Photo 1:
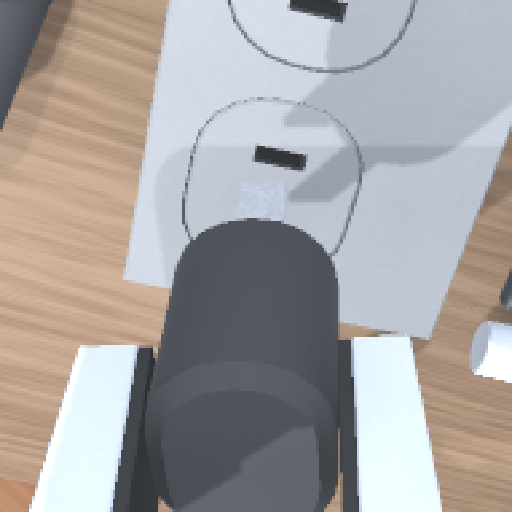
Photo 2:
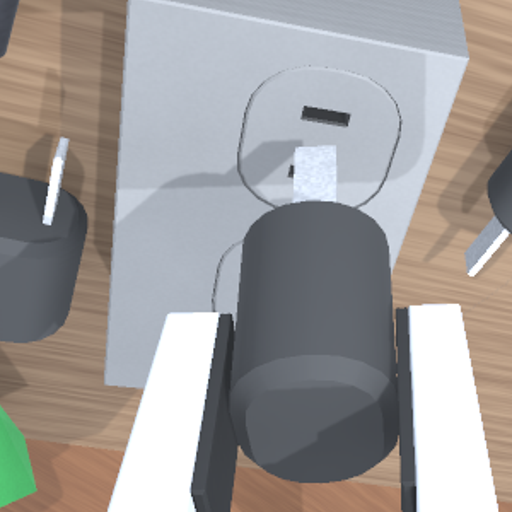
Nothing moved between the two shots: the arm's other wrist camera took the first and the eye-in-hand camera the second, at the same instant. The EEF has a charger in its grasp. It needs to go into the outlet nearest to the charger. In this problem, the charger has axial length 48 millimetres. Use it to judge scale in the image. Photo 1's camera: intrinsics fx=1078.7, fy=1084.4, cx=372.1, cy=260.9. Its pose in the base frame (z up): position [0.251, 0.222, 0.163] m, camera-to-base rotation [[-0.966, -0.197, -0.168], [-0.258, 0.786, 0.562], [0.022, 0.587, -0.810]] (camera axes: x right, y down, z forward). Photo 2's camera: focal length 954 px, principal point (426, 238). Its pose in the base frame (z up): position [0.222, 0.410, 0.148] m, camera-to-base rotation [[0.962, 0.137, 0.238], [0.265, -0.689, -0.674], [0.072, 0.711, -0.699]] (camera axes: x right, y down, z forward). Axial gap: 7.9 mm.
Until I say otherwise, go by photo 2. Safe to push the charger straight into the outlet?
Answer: No. Twist the charger 15.3° clockwise, as seen from its back end. Then guide it straight in.
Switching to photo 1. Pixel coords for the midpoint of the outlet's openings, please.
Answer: (271, 193)
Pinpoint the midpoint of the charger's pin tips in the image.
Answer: (267, 221)
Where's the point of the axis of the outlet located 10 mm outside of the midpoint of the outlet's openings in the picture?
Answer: (267, 231)
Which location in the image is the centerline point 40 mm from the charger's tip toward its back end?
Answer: (247, 417)
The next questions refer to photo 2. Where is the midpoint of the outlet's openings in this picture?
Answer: (318, 146)
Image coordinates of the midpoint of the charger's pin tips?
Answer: (319, 179)
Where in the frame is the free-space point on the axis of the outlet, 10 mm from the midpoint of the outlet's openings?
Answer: (318, 187)
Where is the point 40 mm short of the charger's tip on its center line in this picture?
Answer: (317, 383)
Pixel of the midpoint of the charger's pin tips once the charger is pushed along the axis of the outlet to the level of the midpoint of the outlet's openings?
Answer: (319, 147)
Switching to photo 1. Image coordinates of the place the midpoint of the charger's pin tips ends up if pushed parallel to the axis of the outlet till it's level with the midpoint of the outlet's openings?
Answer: (270, 192)
